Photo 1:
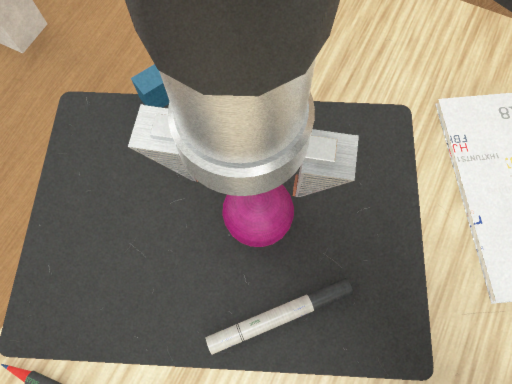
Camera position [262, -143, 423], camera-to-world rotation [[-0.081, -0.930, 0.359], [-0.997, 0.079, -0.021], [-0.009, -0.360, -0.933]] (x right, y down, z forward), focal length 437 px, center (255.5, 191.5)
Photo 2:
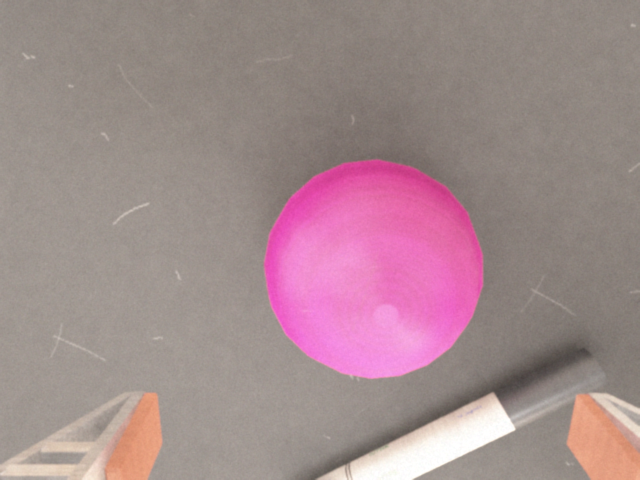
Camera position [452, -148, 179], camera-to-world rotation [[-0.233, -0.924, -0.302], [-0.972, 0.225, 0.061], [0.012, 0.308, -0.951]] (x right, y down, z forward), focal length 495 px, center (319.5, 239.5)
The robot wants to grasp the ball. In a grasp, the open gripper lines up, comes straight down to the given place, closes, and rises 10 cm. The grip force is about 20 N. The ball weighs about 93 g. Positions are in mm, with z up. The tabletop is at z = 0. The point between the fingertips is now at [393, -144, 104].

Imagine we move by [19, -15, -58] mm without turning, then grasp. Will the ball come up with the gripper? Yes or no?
No

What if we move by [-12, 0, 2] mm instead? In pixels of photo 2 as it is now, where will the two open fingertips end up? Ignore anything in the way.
[178, 479] and [581, 479]

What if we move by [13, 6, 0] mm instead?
[100, 365] and [527, 367]
